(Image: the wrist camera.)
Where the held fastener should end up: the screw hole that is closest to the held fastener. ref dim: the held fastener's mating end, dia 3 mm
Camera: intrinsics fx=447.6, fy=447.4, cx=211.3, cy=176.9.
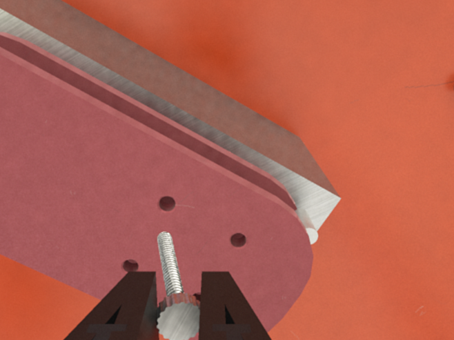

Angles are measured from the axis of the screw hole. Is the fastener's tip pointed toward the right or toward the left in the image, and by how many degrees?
Toward the left, 11°

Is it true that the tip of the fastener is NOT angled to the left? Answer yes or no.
no

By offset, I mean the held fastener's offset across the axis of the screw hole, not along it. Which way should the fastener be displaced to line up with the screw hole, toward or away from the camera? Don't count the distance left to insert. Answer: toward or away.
away

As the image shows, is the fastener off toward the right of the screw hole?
Yes

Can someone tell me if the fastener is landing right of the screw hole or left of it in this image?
It's landing right of it.

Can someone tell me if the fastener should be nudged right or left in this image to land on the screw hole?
It should be nudged left.
